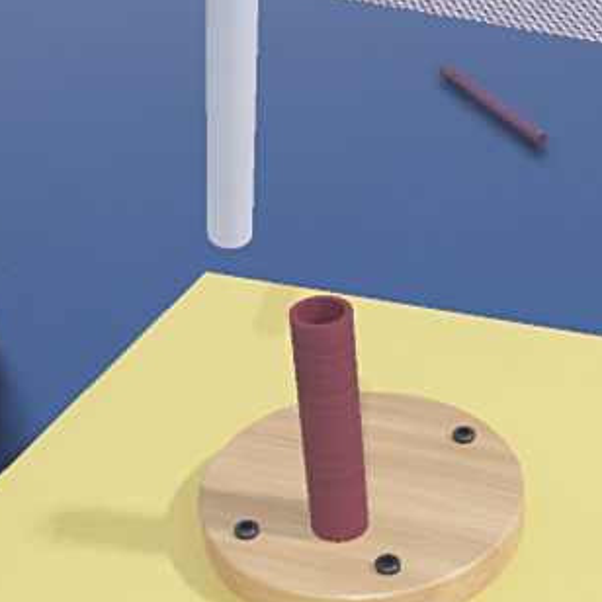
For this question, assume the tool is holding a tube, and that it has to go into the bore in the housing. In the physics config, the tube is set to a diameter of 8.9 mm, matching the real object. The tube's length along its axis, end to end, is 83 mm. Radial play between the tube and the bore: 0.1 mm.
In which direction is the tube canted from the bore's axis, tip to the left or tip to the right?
Left
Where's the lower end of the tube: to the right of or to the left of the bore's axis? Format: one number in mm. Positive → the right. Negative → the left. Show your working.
Tip at (229, 233), bore at (320, 311)
Gap along the axis ≈ 4.2 mm
Pushed straight in, it lands at (232, 251)
Its miss has a component of 81.3 px to the left
Scale that way ≈ 5.14 px/mm
Offset = 81.3 / 5.14 = 15.8 mm
Answer: -15.8
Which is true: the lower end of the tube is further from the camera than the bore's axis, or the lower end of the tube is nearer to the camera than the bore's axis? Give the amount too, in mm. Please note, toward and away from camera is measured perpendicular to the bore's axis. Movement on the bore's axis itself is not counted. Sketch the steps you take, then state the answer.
Tip at (229, 233), bore at (320, 311)
Gap along the axis ≈ 4.2 mm
Pushed straight in, it lands at (232, 251)
Its miss has a component of 69.0 px further from the camera
Scale that way ≈ 2.52 px/mm
Offset = 69.0 / 2.52 = 27.4 mm
Answer: Further, 27.4 mm
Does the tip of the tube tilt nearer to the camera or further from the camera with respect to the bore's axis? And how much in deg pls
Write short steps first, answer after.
If it were straight, the tube would be seen about 63° from end-on
It's seen about 48° from end-on
Its tail end leans 63 - 48 = 15° nearer to the camera, so its tip points further from the camera
Answer: Further, 15 deg
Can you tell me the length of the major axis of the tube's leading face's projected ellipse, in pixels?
44 px
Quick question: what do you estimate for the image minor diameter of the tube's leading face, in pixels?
30 px
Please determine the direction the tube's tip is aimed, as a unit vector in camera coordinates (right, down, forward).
[-0.06, 0.67, 0.74]
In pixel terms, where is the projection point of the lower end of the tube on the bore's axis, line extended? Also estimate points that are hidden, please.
(319, 292)
